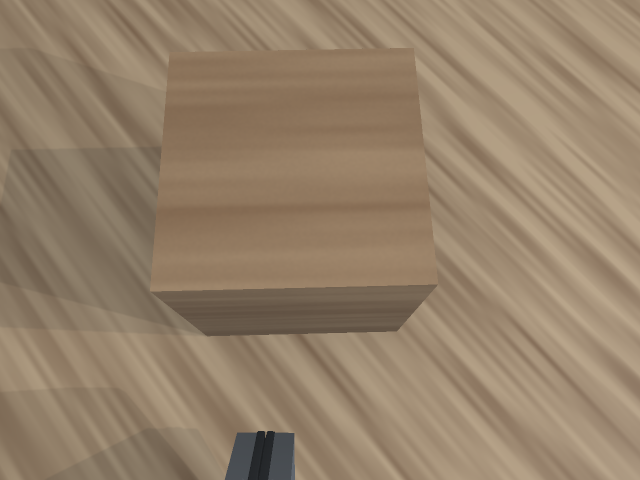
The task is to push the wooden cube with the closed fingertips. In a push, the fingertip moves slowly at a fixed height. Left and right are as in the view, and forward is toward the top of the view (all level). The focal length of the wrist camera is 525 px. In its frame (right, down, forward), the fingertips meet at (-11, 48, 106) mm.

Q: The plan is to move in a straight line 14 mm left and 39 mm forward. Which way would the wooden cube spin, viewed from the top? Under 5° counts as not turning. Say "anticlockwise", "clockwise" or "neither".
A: clockwise
